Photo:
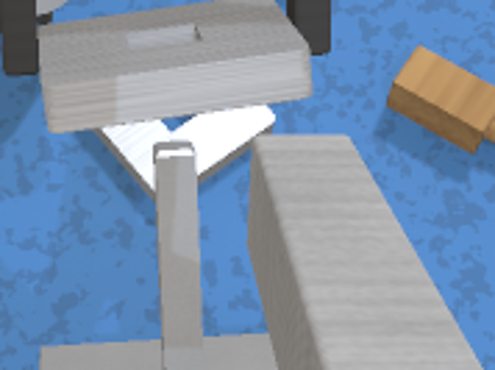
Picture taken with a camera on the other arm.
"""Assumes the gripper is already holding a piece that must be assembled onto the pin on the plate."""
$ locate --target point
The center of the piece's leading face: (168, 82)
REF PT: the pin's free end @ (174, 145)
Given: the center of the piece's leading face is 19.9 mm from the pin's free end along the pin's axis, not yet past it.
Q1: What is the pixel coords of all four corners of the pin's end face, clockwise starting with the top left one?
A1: (157, 141), (187, 140), (190, 148), (159, 150)
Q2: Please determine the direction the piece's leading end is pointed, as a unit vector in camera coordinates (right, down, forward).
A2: [0.14, 0.93, 0.33]
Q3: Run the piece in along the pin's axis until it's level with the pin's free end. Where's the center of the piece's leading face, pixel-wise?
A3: (174, 221)
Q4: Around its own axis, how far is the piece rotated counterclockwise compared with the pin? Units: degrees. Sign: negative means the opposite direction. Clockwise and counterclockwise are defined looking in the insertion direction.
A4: 1
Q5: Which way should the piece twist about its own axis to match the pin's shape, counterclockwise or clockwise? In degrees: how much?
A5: Clockwise, 1°
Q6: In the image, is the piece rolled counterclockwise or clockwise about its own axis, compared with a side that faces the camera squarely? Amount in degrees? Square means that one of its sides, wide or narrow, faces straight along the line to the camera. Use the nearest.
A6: Counterclockwise, 4°
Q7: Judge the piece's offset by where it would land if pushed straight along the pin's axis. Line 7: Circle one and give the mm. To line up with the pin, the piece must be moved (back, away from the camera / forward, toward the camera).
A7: Back, away from the camera, 35.8 mm
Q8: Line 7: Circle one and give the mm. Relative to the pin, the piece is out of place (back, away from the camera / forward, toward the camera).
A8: Forward, toward the camera, 35.8 mm
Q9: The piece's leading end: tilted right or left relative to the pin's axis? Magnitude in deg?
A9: Right, 4°
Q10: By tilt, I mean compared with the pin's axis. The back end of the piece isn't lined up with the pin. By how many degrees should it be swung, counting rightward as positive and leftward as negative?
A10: +4°
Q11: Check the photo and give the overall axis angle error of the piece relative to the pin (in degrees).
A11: 4°
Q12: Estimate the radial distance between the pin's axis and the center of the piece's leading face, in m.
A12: 0.0358 m
